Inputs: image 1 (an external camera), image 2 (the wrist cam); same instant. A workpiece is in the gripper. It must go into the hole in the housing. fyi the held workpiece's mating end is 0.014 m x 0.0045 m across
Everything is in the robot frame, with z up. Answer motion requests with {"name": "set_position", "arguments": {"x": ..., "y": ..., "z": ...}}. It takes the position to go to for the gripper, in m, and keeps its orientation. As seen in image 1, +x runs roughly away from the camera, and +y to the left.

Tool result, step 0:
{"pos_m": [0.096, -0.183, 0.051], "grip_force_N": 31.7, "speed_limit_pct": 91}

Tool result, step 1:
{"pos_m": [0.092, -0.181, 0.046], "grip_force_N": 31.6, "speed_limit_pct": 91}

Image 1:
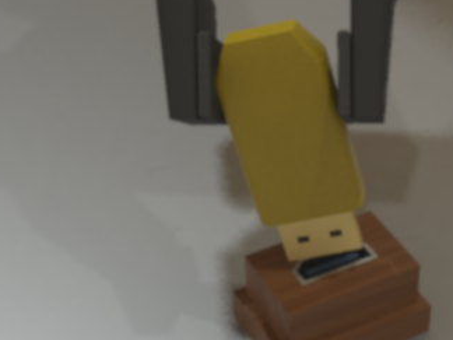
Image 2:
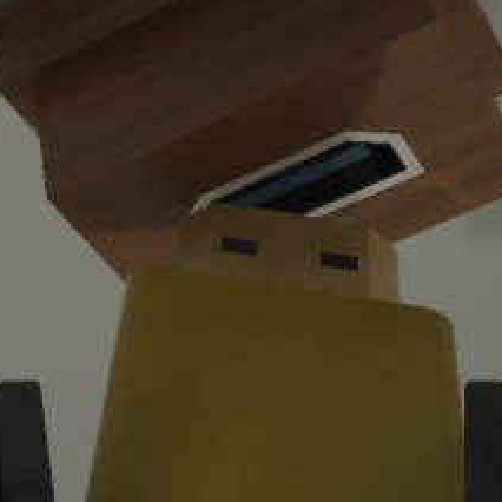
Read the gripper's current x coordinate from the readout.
0.092

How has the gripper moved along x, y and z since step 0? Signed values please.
[-0.004, 0.002, -0.005]

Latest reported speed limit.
91%

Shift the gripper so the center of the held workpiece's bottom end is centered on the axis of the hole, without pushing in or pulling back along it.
{"name": "set_position", "arguments": {"x": 0.093, "y": -0.182, "z": 0.046}}
